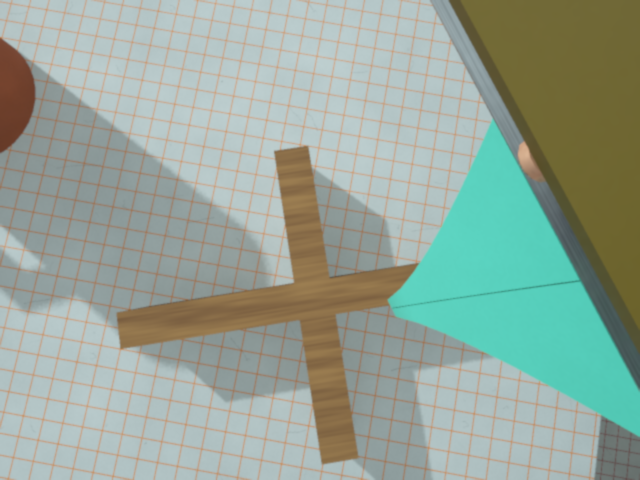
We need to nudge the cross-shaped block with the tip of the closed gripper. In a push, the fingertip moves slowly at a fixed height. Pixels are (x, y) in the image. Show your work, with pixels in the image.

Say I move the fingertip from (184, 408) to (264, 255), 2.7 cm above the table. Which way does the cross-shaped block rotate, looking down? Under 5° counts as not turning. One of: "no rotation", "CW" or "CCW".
Center of mass: (315, 296)
Looking along the push, its line passes 2.8 cm left of the center of mass.
Pushing on the left turns it clockwise.
Answer: CW
